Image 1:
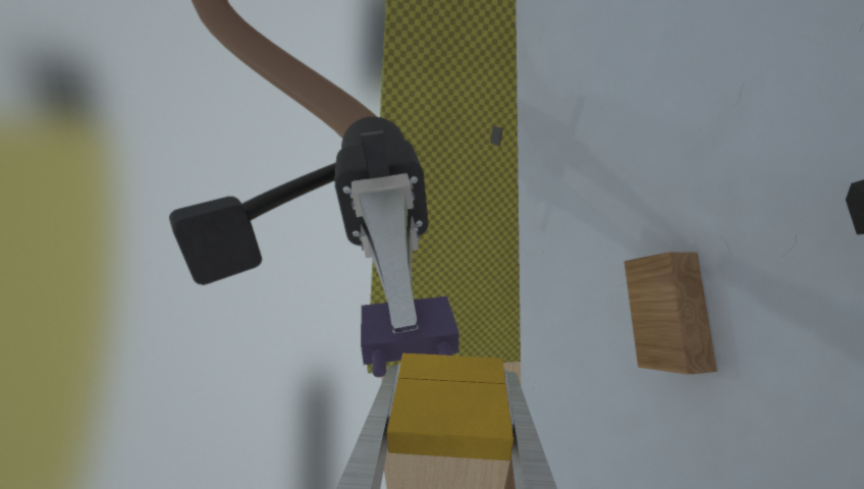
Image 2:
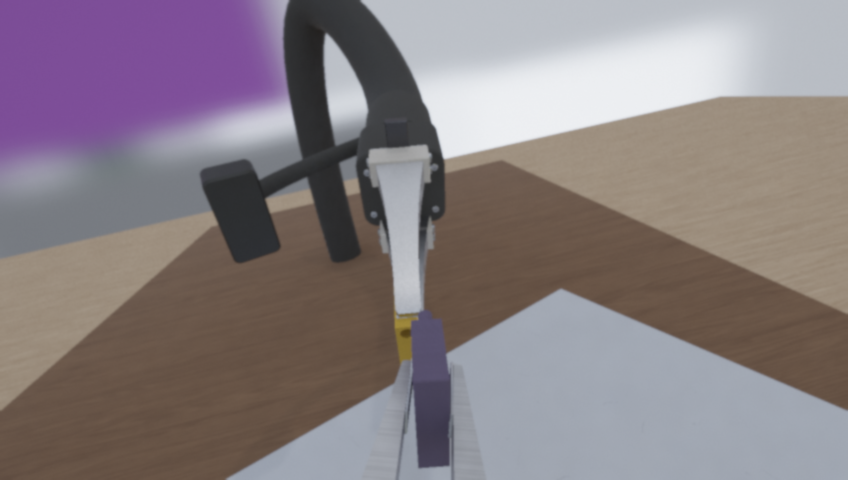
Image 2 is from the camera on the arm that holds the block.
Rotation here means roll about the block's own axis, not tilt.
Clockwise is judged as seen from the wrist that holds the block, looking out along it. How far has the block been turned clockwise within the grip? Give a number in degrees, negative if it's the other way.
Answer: -4
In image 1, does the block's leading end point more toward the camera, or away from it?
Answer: toward
